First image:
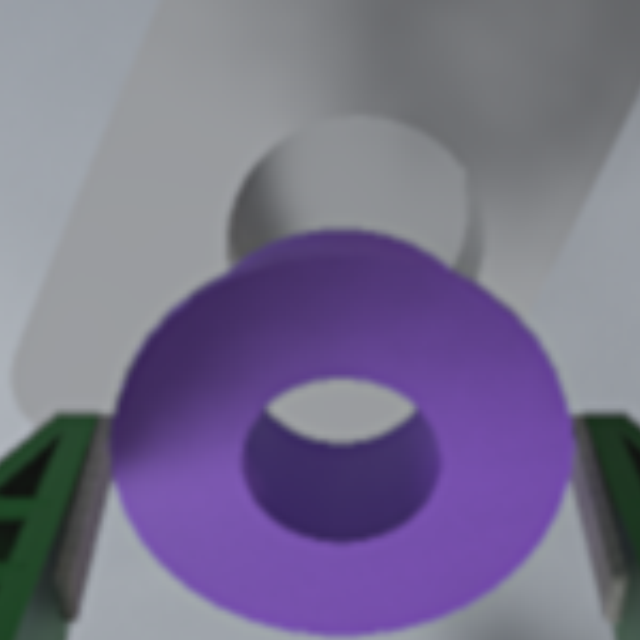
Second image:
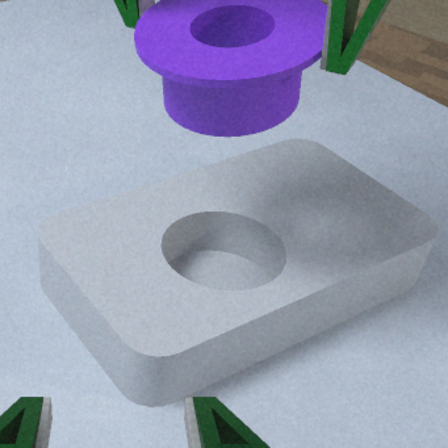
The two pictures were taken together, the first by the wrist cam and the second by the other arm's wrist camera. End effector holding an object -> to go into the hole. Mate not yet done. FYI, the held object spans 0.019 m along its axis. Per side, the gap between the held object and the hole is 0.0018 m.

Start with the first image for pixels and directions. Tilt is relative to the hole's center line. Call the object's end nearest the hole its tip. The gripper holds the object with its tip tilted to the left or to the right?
The tip is tilted to the right.

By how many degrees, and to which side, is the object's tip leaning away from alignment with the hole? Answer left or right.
6 degrees, right

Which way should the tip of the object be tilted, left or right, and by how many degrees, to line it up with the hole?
Left, 6 degrees

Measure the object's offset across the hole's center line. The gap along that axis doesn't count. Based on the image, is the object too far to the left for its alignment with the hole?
Yes

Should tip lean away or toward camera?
away

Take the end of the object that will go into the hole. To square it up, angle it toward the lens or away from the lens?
Away from the lens

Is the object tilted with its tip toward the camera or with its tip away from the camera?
It's tilted 8° with its tip toward the camera.
